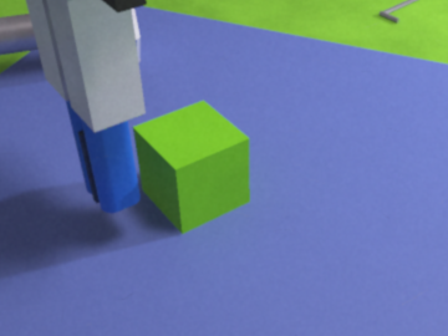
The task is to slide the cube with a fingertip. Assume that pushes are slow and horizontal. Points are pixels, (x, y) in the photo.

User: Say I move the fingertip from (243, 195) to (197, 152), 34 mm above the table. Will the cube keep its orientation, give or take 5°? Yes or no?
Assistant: Yes
